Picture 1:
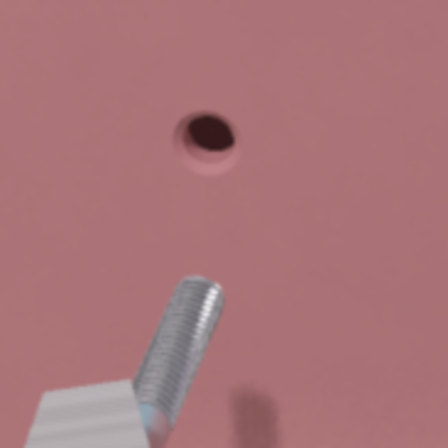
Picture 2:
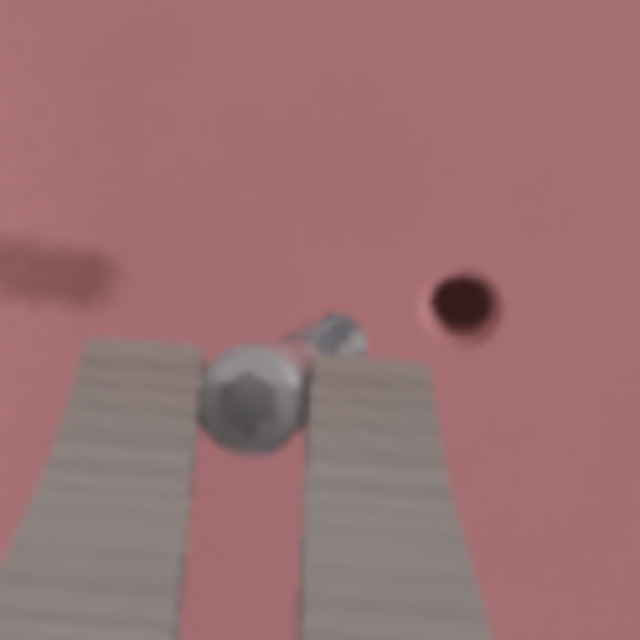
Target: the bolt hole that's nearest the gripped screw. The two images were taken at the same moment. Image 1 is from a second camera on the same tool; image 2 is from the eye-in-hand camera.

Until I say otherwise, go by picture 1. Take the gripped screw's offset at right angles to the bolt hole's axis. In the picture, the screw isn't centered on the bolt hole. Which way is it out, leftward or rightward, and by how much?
Rightward, 4.1 mm

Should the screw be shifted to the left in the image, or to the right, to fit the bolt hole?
It should be shifted to the left.

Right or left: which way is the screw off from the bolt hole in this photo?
It's off to the right.

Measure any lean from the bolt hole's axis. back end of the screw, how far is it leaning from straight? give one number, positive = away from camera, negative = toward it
+11°

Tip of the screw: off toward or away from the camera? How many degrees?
Toward, 11°

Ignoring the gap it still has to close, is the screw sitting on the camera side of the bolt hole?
No

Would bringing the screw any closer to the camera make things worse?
No

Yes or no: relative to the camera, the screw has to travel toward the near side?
Yes
